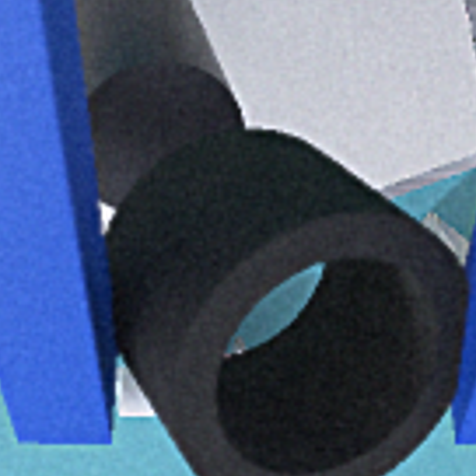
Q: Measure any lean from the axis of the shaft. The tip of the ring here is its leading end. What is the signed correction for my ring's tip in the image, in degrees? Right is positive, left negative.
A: 13.2°
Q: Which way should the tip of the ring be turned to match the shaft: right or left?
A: Right
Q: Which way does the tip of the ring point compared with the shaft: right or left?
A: Left
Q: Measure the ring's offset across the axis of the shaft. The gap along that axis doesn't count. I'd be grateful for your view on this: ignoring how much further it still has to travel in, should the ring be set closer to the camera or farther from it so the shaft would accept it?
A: closer
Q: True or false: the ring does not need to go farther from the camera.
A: True
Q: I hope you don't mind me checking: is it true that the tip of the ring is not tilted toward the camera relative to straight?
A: Yes
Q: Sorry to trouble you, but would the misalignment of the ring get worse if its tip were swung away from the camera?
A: Yes
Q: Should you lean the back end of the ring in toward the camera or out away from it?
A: away
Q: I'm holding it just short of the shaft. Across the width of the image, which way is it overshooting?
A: To the right.
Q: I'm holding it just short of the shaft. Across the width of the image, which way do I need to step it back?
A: To the left.
